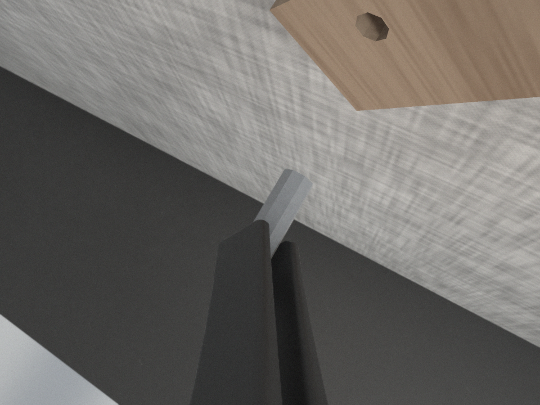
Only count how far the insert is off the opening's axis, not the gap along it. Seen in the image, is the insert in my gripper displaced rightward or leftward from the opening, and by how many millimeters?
Rightward, 3.3 mm
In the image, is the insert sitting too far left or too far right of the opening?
Right
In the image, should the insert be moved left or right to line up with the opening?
Left
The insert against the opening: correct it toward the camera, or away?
toward the camera
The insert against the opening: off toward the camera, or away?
away
